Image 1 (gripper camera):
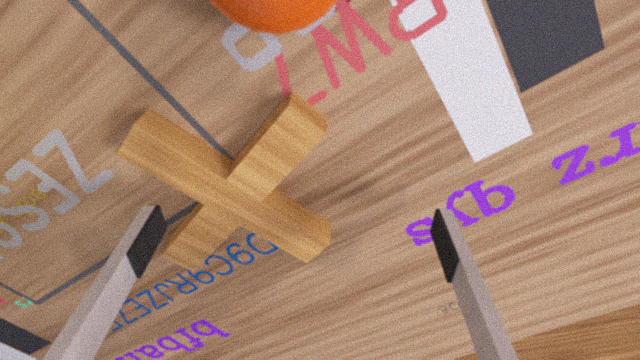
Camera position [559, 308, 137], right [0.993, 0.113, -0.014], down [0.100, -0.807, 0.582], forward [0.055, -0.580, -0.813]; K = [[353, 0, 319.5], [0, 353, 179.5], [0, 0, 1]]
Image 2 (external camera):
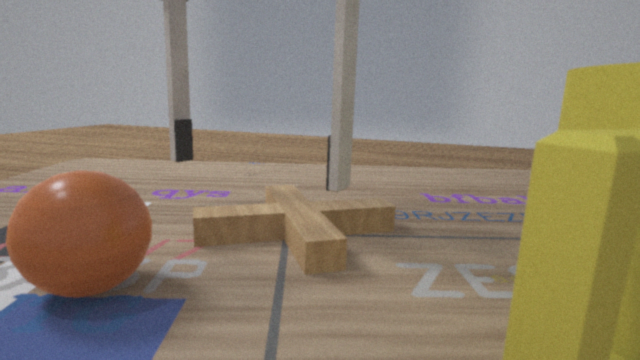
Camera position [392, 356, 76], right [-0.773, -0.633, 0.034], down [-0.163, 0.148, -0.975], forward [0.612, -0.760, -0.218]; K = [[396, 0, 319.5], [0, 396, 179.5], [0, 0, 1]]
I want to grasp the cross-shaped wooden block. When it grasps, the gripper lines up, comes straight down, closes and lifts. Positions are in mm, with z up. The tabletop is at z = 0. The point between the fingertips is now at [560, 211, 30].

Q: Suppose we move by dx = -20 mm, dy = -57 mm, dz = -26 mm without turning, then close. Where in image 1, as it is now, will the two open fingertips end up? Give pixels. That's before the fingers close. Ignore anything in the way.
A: [160, 258] and [355, 261]

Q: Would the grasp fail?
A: Yes.

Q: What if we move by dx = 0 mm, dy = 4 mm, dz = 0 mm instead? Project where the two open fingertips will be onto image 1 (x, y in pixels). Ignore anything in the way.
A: [162, 208] and [435, 212]

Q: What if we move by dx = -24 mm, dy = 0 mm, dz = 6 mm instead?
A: [95, 220] and [374, 224]

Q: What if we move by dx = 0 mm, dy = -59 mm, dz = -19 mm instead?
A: [192, 273] and [391, 276]

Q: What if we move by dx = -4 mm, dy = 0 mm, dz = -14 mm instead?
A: [167, 193] and [415, 197]

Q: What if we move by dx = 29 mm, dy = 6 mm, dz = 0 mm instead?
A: [235, 212] and [506, 216]

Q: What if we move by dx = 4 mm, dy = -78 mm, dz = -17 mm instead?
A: [201, 298] and [390, 301]

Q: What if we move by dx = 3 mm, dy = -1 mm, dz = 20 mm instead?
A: [153, 257] and [454, 261]

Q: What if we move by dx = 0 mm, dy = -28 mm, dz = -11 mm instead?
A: [180, 245] and [408, 249]
